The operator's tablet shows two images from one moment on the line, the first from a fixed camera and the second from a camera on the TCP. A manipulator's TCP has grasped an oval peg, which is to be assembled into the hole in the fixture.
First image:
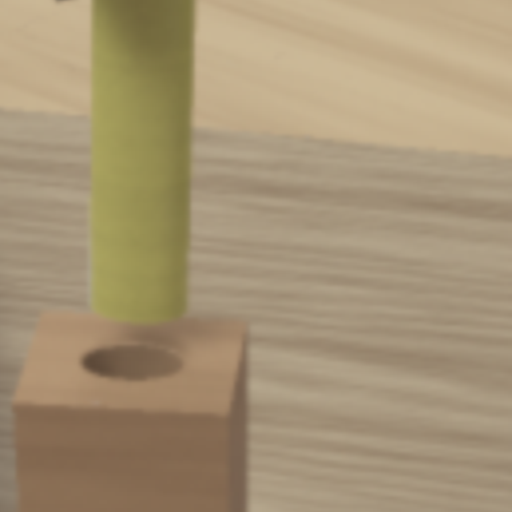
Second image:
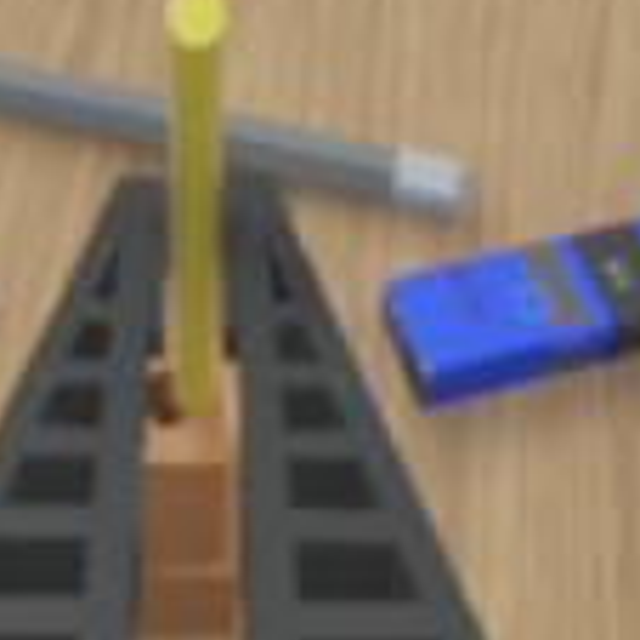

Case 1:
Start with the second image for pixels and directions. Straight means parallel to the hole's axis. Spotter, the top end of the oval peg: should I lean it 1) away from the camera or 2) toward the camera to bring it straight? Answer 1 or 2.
1

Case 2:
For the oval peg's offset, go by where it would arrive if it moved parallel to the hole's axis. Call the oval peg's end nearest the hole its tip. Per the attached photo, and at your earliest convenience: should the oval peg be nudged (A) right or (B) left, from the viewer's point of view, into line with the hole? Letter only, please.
B

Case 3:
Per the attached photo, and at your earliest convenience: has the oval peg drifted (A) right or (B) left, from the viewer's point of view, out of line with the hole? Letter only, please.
A
